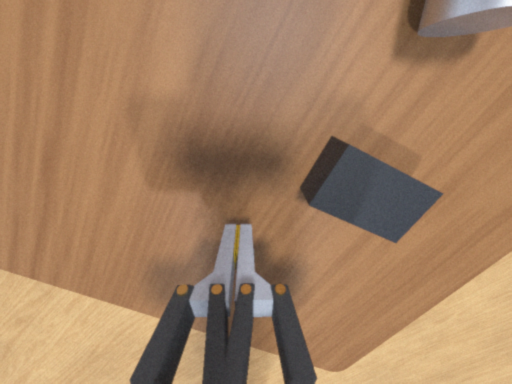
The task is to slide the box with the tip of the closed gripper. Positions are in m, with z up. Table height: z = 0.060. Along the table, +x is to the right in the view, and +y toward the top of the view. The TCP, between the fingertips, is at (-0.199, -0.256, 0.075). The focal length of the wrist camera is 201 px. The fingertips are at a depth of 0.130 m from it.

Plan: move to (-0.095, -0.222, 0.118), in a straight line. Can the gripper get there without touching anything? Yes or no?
Yes
